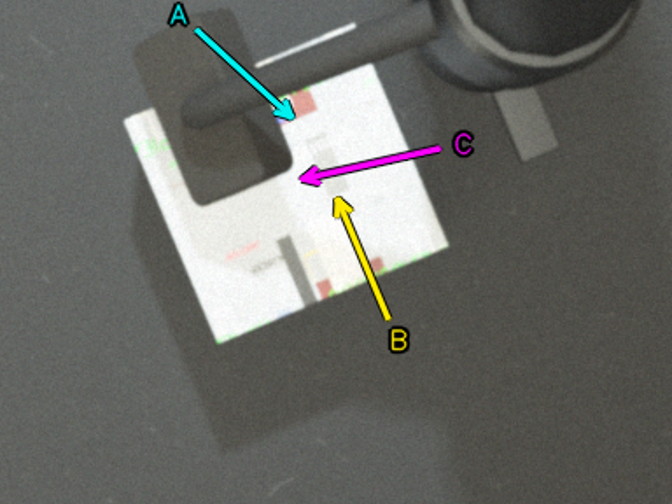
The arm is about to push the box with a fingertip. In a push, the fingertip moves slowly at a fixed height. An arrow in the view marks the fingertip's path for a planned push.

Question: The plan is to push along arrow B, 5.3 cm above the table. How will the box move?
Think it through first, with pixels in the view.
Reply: The push goes from (387, 318) to (337, 199).
In the view, it goes mostly up.
The center of mass is at (286, 182).
The push's line passes right of the center of mass.
Pushing up, right of the center of mass, turns it counterclockwise.
Answer: It slides, and turns counterclockwise by about 15° (seen from above).
